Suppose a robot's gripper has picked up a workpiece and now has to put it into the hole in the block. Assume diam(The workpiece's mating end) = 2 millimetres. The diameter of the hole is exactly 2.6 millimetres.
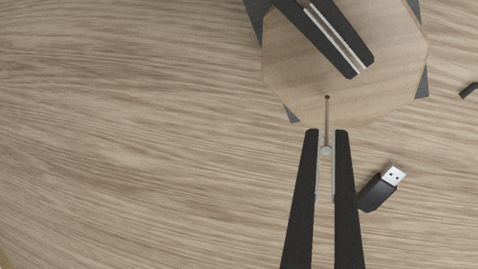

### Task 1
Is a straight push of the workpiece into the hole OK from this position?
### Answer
Yes. It's lined up and straight, so slide it straight in.
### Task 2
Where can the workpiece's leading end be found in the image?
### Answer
[327, 98]
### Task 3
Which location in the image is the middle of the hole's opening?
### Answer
[327, 97]
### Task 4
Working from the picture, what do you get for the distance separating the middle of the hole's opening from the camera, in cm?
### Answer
15.4 cm
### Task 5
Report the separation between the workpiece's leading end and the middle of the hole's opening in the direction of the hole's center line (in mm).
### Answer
1.4 mm
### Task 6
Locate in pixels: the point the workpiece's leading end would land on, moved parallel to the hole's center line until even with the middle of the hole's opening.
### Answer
[327, 96]
